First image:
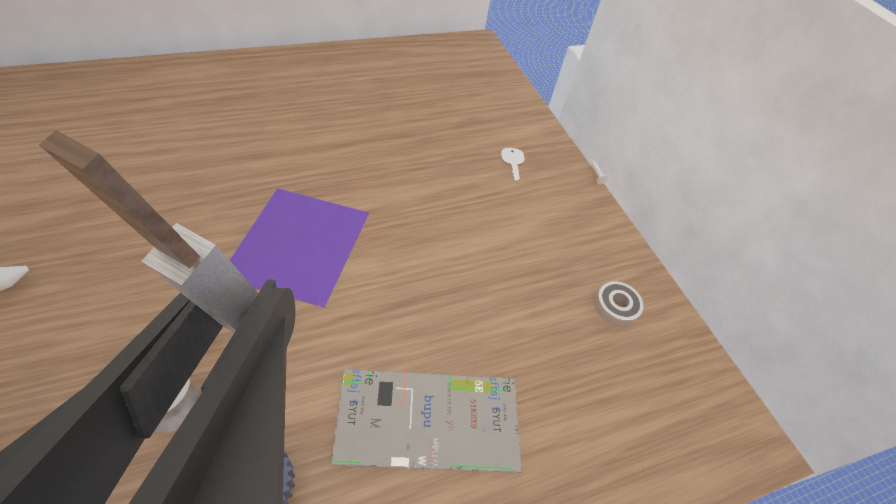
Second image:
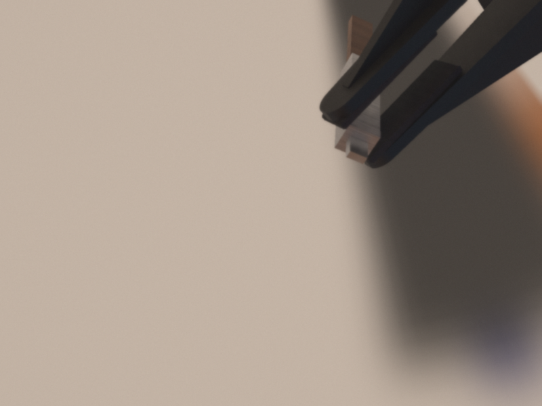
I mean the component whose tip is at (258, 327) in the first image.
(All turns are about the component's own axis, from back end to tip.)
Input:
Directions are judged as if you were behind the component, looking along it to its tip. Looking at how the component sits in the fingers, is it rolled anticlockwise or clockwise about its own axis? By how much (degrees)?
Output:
Clockwise, 29 degrees
